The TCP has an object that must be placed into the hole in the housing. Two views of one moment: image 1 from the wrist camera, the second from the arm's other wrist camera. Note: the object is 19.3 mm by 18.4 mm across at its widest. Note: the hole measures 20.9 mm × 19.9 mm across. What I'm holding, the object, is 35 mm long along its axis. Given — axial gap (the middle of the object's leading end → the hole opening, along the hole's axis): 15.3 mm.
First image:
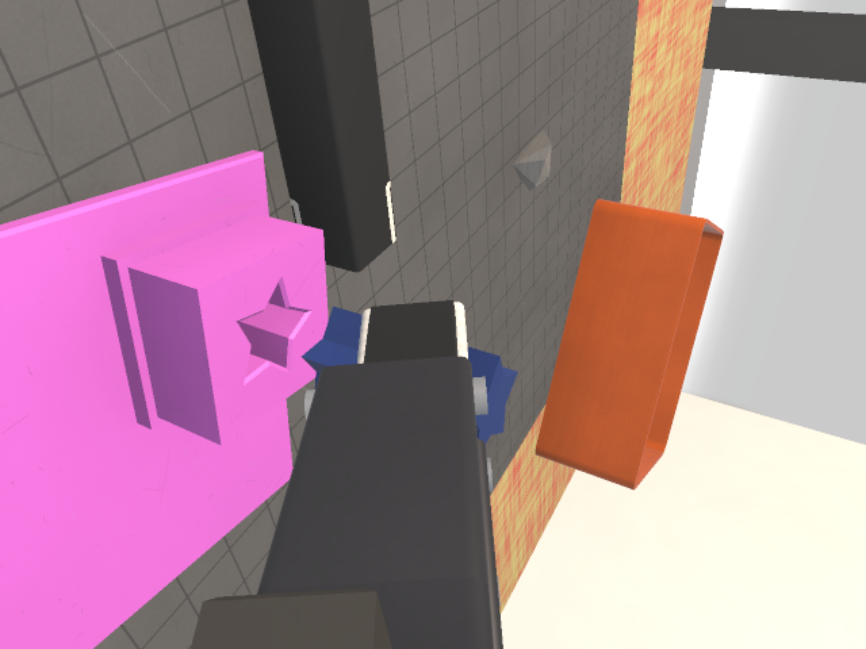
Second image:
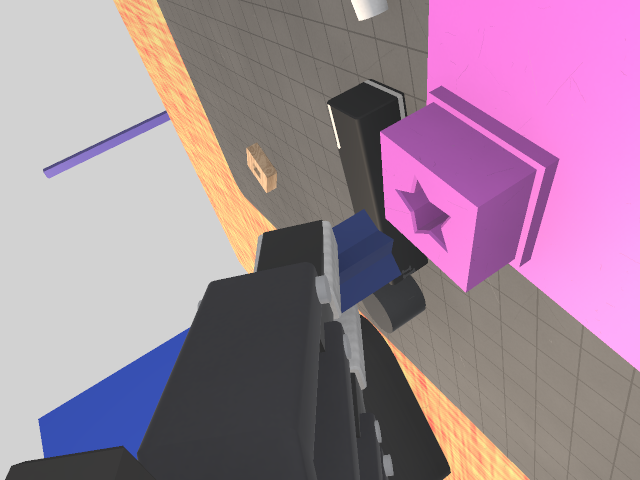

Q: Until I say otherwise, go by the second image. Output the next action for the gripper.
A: Turn the object 13° clockwise, as seen from its rear end. Then slide it straight in.
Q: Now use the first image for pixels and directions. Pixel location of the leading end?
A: [332, 353]
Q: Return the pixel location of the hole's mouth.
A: [274, 333]
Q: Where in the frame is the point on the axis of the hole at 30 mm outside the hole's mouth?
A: [396, 374]
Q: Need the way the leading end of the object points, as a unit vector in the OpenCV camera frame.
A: [-0.86, -0.25, 0.44]
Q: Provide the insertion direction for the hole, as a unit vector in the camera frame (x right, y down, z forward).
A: [-0.86, -0.25, 0.44]
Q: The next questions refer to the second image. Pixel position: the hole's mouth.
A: [423, 213]
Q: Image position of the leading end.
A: [378, 242]
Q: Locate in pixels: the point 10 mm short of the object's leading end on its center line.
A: [347, 262]
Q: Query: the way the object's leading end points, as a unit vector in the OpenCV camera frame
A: [0.83, -0.50, 0.26]
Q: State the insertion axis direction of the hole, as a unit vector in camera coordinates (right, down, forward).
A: [0.83, -0.50, 0.26]
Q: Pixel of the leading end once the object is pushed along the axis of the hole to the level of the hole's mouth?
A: [424, 214]
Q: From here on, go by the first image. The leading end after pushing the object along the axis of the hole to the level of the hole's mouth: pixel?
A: [273, 333]
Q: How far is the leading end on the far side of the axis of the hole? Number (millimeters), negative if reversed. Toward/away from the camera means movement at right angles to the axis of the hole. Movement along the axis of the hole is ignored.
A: -0.2
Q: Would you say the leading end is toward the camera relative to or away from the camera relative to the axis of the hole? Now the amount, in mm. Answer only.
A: Toward, 0.2 mm
